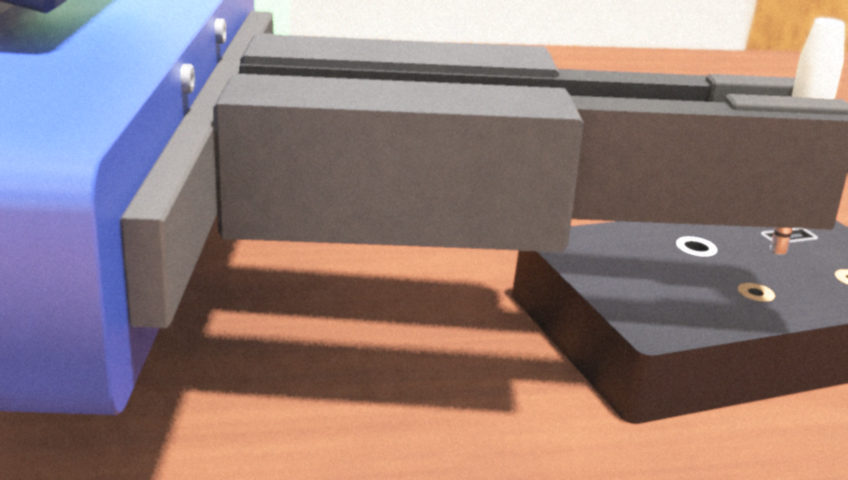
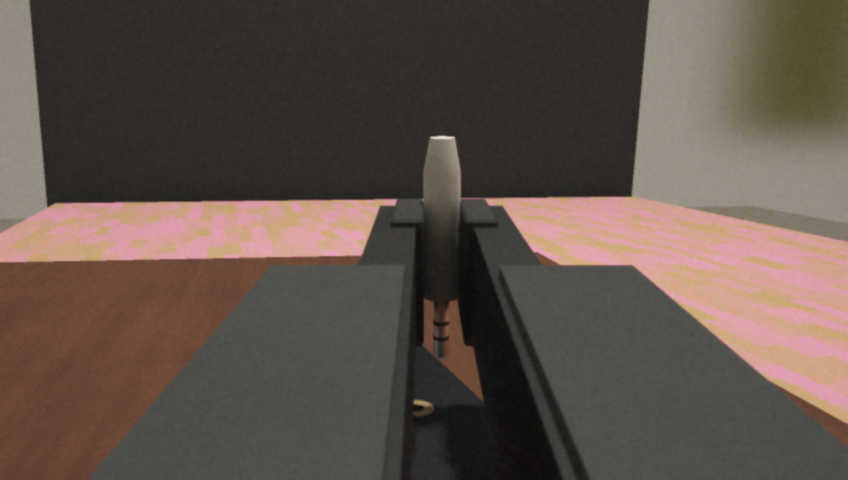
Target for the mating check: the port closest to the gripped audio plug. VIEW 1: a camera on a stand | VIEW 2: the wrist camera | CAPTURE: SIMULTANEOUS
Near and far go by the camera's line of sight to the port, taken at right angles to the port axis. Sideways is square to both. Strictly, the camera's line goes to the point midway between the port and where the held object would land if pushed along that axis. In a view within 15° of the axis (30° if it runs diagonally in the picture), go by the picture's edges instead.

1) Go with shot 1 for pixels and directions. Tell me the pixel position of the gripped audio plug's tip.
(778, 252)
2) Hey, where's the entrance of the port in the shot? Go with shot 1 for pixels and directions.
(756, 292)
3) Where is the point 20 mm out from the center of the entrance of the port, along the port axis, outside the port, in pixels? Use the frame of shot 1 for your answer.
(778, 209)
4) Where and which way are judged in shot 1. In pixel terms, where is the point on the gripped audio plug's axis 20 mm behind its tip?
(798, 162)
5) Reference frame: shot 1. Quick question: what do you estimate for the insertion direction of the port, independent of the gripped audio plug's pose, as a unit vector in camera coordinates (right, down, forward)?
[-0.09, 0.89, 0.45]
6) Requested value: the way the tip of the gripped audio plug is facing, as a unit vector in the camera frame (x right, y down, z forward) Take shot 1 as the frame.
[-0.05, 0.90, 0.43]
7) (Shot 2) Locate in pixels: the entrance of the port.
(416, 408)
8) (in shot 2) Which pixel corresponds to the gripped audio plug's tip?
(440, 356)
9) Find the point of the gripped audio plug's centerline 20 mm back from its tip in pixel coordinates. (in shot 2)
(441, 270)
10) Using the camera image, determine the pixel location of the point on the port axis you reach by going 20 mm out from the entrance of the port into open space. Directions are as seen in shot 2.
(418, 323)
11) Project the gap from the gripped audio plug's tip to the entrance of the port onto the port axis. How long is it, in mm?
12.5 mm
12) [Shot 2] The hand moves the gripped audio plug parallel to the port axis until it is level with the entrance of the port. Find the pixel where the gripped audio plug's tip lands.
(439, 408)
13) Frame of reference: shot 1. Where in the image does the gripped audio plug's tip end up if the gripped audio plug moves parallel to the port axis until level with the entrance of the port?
(763, 304)
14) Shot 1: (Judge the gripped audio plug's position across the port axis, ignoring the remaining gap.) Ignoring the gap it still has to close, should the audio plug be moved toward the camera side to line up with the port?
No
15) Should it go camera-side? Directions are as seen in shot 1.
No.
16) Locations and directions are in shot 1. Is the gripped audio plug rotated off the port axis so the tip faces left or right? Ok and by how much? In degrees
Right, 3 degrees
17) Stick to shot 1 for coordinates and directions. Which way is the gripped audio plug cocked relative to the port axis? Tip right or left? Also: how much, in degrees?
Right, 3 degrees
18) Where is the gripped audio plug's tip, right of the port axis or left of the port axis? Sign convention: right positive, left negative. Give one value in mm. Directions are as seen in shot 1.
2.1
